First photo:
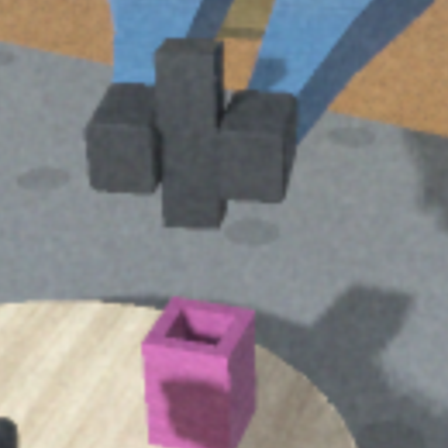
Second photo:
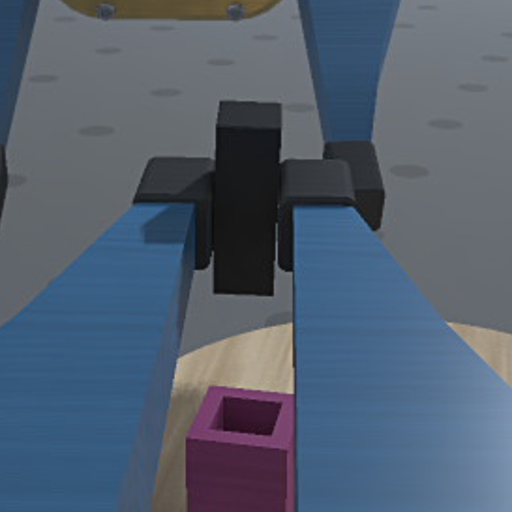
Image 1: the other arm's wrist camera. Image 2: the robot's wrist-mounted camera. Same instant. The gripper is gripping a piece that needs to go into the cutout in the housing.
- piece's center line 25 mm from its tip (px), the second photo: (249,115)
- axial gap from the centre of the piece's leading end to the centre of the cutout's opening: 20 mm
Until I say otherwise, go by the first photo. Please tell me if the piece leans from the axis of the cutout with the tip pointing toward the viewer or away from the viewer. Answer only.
toward
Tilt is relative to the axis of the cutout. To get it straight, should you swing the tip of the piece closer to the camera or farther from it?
farther
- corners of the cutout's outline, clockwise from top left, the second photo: (223,396), (282,402), (271,436), (208,429)
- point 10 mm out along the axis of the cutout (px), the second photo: (247,353)
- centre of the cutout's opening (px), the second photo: (246,415)
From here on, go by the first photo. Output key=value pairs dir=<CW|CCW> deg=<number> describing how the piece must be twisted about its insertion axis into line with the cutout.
dir=CW deg=9.7
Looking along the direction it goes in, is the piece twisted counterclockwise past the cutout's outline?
Yes.
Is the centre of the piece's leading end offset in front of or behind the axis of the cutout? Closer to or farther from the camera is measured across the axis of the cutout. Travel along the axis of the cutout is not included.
in front
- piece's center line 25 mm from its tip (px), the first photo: (189,46)
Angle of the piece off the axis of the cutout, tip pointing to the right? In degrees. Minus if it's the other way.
0.3
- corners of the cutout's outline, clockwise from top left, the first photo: (182,307), (234,316), (217,346), (163,336)
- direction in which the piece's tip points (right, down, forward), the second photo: [-0.04, 0.89, 0.45]
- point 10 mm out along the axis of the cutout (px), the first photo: (197,272)
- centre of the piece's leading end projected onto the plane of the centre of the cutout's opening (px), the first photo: (200,333)
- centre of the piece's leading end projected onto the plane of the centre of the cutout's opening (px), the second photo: (243,407)
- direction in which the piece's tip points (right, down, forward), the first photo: [0.00, 0.86, 0.51]
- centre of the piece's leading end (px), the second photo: (244,279)
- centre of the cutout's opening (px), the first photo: (199,326)
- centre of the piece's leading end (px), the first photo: (196,219)
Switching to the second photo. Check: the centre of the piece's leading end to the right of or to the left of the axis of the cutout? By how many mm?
0 mm
